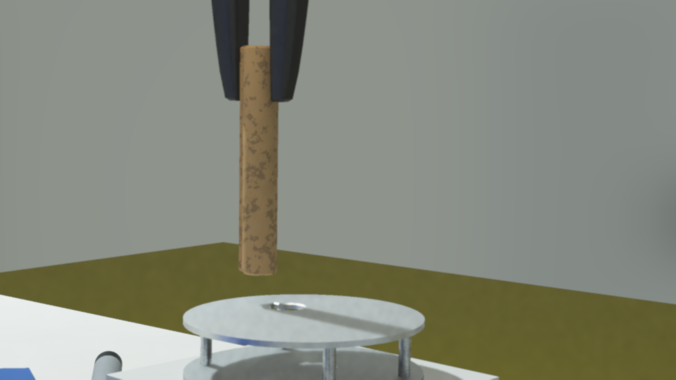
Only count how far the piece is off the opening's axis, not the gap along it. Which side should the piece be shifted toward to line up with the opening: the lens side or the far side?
the lens side
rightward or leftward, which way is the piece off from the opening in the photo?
leftward
